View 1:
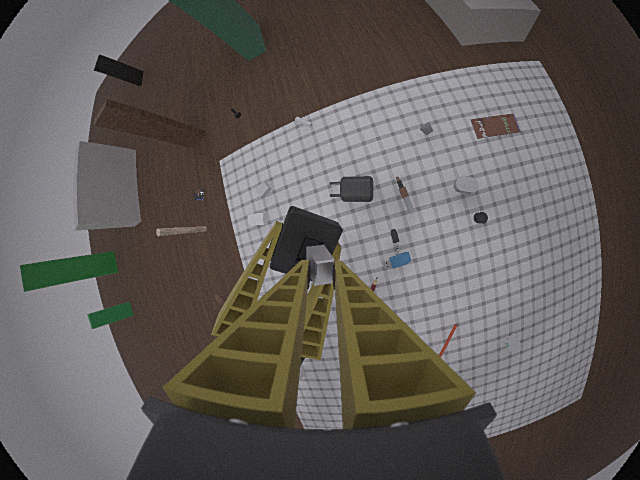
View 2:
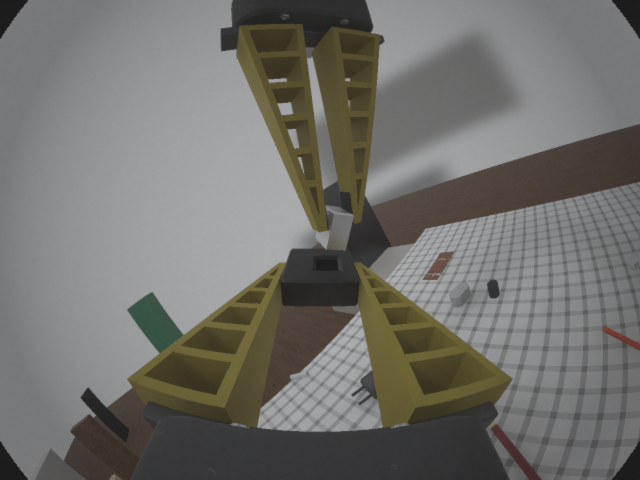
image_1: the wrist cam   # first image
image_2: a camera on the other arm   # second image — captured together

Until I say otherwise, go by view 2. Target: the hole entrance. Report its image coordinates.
x=327, y=262

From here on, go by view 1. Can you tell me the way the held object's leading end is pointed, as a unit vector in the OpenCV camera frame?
[-0.30, -0.42, 0.86]

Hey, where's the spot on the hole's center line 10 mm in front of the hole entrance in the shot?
x=311, y=259

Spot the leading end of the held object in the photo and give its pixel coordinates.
x=314, y=256

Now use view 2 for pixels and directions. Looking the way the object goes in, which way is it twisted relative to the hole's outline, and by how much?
Counterclockwise, 21°

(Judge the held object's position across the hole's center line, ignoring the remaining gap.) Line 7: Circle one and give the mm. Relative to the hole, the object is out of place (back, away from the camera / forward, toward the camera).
Back, away from the camera, 2.6 mm

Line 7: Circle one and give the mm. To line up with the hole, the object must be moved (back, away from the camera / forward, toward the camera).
Forward, toward the camera, 2.6 mm

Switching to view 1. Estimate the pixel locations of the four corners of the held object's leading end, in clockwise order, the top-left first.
x=307, y=247, x=322, y=245, x=321, y=265, x=307, y=267

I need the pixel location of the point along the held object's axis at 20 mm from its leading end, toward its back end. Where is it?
x=323, y=271

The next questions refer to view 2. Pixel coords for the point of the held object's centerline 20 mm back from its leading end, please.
x=336, y=213

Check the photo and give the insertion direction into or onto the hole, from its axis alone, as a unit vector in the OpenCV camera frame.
[0.00, 0.95, 0.31]

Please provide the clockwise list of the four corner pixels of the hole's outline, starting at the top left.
x=316, y=256, x=337, y=256, x=339, y=269, x=315, y=269

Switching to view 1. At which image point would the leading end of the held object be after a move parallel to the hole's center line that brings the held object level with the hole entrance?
x=313, y=250

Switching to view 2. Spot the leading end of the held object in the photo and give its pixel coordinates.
x=329, y=245

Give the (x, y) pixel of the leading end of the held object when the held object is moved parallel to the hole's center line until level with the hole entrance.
x=329, y=261

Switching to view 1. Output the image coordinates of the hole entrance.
x=310, y=253

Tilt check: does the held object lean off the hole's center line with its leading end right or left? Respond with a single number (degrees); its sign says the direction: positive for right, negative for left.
-9
